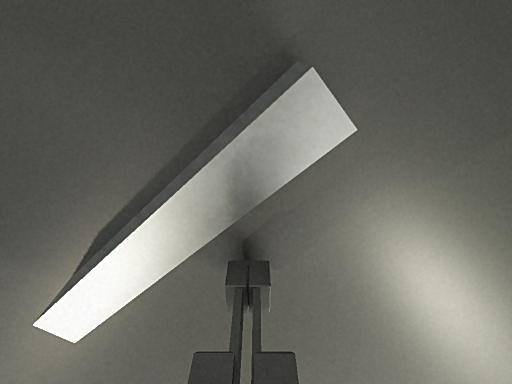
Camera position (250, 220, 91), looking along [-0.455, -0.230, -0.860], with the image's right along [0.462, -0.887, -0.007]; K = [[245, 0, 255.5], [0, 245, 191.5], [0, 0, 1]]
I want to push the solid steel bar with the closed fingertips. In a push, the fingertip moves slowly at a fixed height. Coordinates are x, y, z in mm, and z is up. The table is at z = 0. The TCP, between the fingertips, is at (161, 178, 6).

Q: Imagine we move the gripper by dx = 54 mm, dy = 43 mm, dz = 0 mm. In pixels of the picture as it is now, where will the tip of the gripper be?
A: (210, 145)

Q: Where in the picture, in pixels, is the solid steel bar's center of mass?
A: (164, 229)

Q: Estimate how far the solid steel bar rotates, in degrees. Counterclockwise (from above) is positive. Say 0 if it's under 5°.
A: 22
